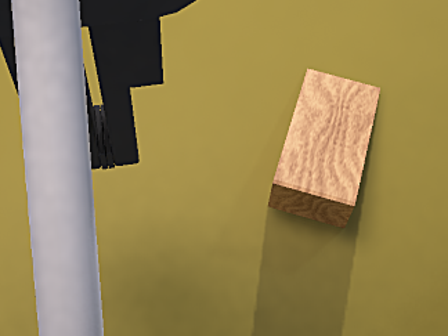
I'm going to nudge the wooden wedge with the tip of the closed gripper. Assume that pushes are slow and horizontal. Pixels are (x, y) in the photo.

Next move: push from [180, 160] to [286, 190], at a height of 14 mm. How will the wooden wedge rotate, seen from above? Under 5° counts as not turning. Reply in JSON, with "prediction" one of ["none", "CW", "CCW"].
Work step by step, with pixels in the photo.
In the photo, it goes mostly right.
The center of mass is at [322, 157].
The push's line passes below the center of mass.
Pushing right, below the center of mass, turns it counterclockwise.
Answer: {"prediction": "CCW"}
